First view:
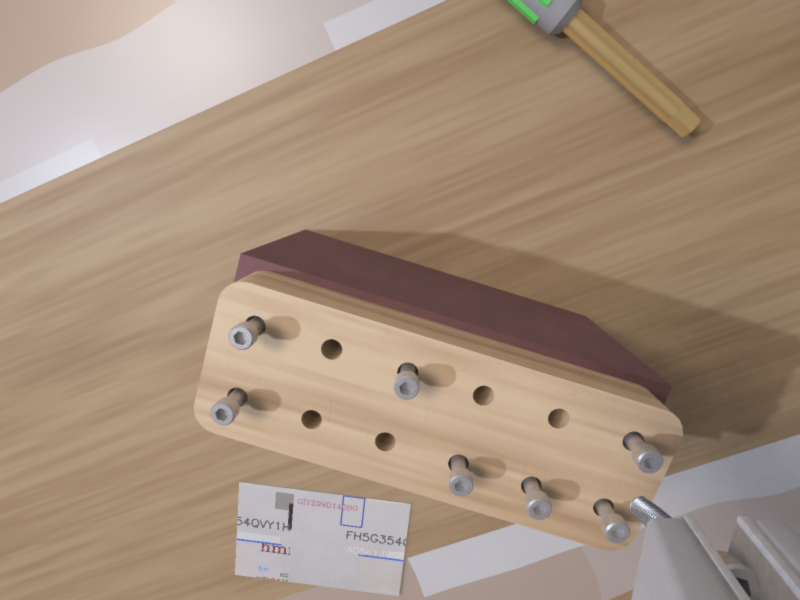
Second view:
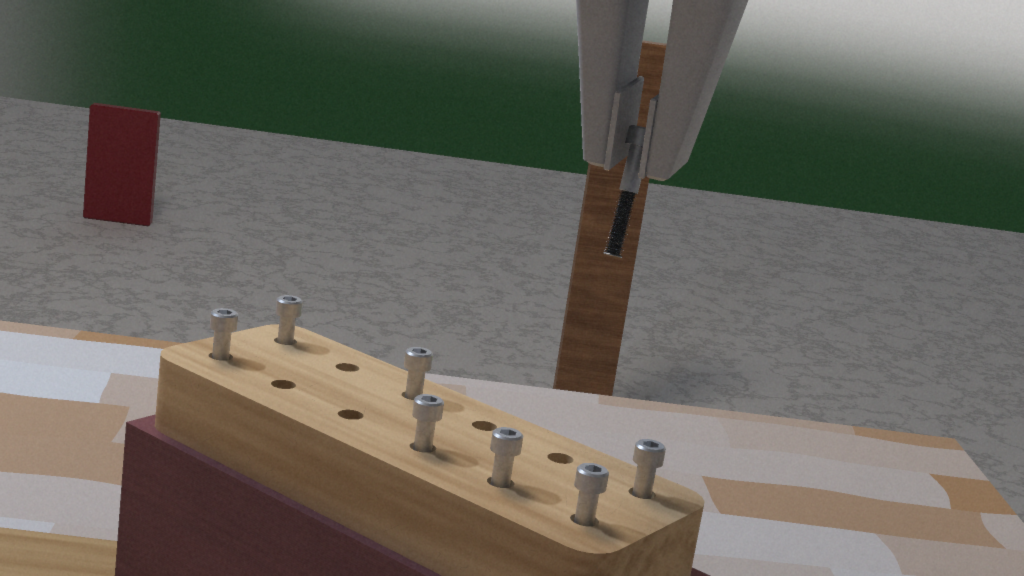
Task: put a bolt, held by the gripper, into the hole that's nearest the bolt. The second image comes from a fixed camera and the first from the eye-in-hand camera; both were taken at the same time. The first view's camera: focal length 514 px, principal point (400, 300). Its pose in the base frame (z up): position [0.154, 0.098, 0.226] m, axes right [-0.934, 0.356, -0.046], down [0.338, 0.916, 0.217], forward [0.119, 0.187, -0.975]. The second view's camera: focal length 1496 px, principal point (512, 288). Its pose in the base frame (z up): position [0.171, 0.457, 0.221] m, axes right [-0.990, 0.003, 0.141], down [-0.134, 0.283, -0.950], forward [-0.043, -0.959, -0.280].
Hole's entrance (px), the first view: (558, 418)
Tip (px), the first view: (640, 506)
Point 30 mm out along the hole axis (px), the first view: (596, 483)
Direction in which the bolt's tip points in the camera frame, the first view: [0.02, 0.02, 1.00]
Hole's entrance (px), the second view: (560, 458)
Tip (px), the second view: (612, 255)
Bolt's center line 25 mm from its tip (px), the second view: (642, 136)
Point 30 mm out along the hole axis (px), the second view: (582, 323)
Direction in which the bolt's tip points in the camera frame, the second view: [-0.24, 0.97, 0.07]
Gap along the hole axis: 44 mm
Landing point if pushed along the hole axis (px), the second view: (579, 454)
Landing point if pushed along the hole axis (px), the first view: (570, 402)
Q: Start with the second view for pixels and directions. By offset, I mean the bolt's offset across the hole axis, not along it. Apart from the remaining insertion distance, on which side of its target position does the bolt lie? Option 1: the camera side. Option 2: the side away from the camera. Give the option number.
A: 2
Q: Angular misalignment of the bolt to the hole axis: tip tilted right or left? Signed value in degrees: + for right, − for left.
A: -5
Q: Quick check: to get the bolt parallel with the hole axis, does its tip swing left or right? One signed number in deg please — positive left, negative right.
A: -5
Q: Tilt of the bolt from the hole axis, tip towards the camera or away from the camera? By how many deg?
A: Towards, 13°
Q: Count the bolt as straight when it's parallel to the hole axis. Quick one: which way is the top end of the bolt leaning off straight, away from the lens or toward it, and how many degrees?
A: Away from the lens, 13°
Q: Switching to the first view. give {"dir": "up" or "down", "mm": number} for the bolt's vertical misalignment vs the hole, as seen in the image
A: {"dir": "up", "mm": 5}
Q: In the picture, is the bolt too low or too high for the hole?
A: It's too high in the picture.
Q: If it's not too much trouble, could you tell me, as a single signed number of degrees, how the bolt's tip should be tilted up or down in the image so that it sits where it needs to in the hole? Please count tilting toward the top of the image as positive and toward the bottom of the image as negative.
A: +13°
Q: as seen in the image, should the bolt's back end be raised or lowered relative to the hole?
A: it should be lowered.
